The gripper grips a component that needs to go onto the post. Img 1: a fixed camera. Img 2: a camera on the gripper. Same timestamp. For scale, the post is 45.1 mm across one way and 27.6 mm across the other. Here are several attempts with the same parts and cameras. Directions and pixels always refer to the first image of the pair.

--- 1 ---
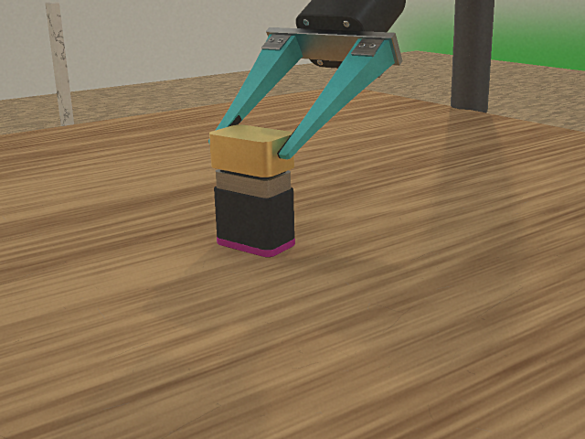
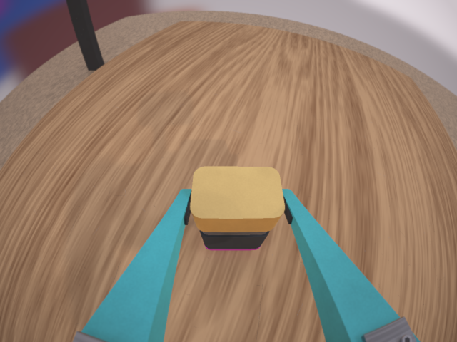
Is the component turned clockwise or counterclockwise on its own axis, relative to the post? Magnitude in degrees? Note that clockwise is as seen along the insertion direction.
0°

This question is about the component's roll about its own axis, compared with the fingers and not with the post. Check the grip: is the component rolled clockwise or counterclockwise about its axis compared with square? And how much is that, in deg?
0°

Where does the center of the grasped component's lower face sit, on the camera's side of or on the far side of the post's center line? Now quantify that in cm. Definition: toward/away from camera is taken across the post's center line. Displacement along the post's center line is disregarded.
0.00 cm

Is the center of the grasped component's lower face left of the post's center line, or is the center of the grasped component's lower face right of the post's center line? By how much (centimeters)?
0.00 cm

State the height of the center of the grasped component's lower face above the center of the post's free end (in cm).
0.30

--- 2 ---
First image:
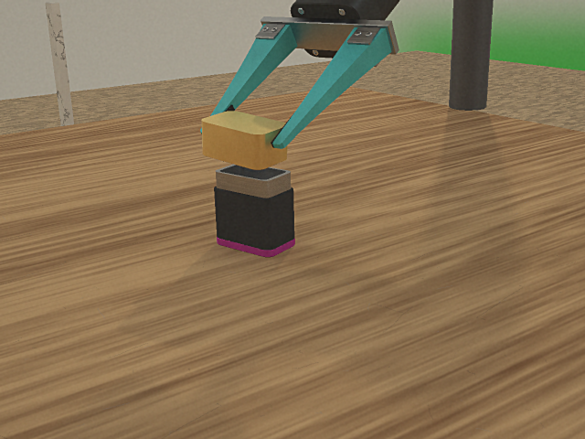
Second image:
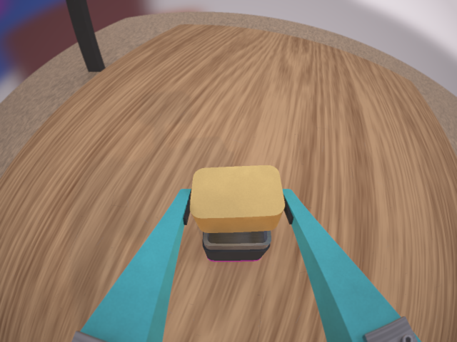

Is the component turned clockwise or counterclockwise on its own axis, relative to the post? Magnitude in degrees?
0°

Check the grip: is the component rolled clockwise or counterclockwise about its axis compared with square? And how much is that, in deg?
0°

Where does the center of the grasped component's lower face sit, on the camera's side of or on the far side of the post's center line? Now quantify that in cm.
0.61 cm to the camera's side

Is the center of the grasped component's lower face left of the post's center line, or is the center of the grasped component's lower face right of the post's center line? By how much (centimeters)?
0.49 cm left

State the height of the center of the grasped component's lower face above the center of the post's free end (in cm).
1.19
